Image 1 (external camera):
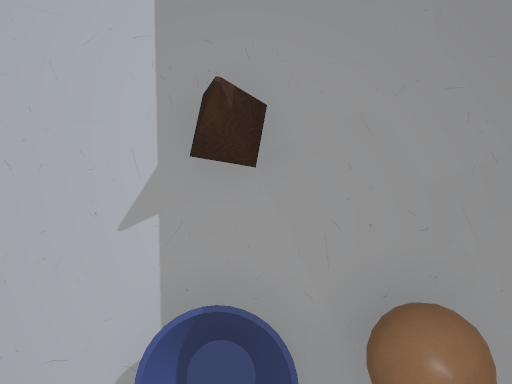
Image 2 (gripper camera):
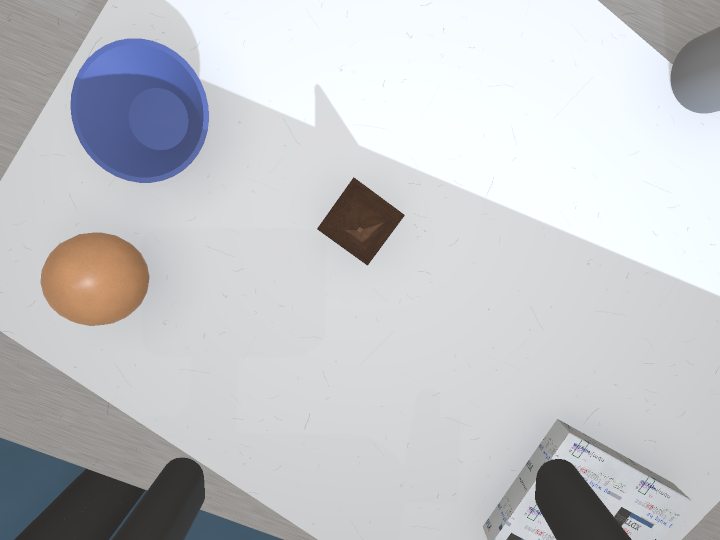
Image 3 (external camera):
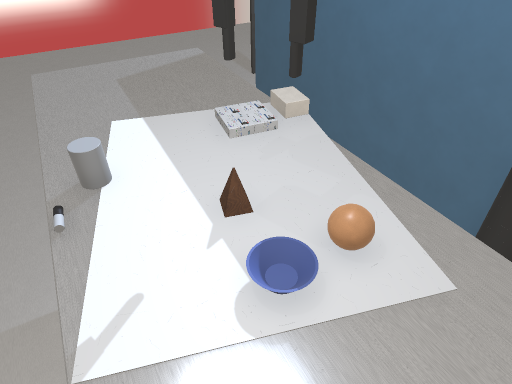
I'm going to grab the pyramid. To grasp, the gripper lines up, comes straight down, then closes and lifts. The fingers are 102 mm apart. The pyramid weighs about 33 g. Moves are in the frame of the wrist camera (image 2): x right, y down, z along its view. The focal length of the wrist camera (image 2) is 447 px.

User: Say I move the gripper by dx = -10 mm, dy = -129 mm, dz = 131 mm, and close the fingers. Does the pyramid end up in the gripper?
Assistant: No.
